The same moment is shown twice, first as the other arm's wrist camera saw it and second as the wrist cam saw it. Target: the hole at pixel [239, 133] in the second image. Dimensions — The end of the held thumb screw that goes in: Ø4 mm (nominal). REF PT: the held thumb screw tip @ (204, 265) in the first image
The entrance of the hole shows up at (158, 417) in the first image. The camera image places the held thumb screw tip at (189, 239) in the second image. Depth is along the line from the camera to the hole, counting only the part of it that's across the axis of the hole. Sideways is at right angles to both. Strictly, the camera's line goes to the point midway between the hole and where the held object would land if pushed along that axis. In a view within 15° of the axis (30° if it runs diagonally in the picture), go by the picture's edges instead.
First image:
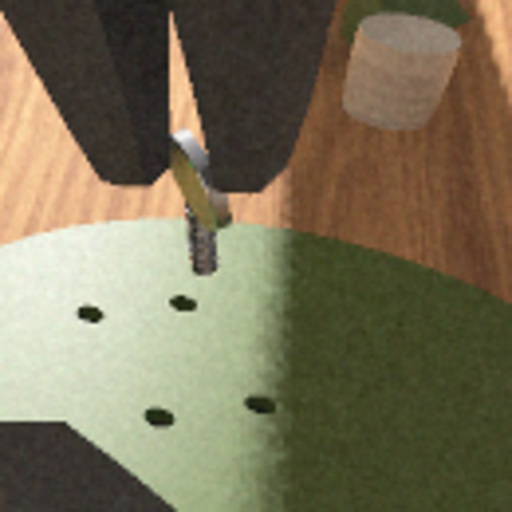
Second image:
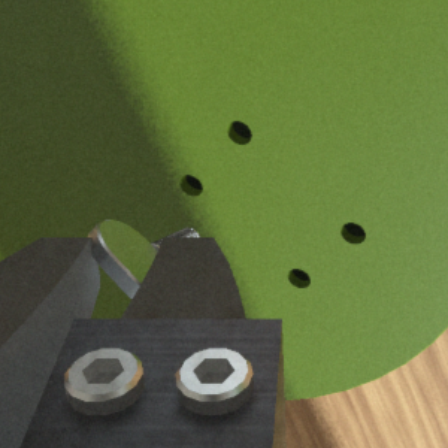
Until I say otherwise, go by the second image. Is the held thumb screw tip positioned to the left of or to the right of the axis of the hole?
Right
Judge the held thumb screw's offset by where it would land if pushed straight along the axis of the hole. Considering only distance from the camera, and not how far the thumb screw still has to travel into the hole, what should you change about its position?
Move it closer to the camera
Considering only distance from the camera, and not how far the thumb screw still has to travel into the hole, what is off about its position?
It is too far from the camera
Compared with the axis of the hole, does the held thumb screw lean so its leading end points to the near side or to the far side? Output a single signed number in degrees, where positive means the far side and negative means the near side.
23
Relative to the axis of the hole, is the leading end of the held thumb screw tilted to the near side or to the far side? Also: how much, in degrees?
Far side, 23°
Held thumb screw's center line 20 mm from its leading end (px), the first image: (196, 174)
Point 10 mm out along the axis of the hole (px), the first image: (171, 365)
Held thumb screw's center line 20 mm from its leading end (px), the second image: (132, 267)
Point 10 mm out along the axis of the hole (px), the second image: (216, 160)
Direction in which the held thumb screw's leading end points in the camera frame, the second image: [0.21, -0.13, 0.97]
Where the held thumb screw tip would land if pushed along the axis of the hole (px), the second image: (246, 165)
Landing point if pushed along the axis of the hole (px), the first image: (172, 394)
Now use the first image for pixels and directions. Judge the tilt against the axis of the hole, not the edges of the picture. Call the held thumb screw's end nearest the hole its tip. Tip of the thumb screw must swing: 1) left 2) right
1
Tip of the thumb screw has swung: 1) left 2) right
2
